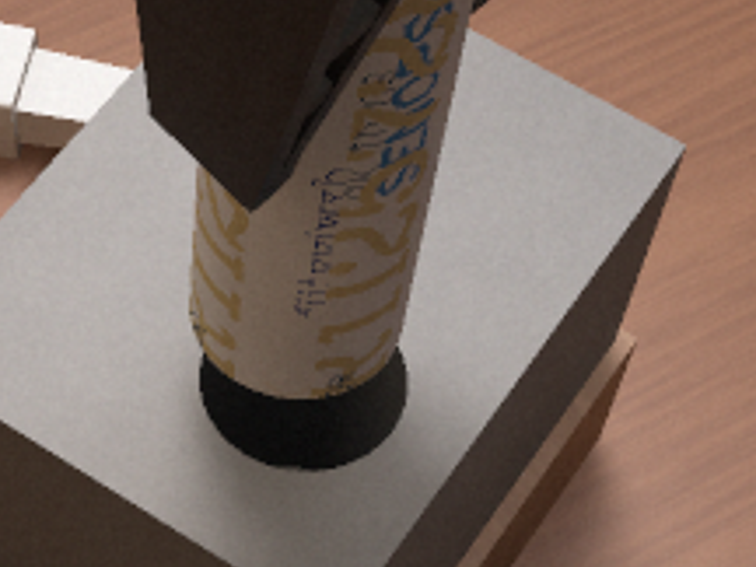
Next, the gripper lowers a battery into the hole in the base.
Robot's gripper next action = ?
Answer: Tilt the battery's top 3° nearer to the camera, pivoting on its tip. Move the battery 1.4 mm to the right and 1.2 mm nearer to the camera. Then slide it straight in.
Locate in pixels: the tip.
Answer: x=296, y=311
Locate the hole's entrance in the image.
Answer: x=303, y=379
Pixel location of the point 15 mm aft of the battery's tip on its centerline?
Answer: x=309, y=216
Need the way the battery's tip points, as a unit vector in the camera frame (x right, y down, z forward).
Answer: [-0.06, 0.49, 0.87]
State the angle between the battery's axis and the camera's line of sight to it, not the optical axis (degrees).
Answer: 35
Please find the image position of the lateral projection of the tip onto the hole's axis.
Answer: x=309, y=323
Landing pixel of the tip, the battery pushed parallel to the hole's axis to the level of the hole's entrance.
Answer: x=290, y=367
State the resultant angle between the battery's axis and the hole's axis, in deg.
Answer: 3
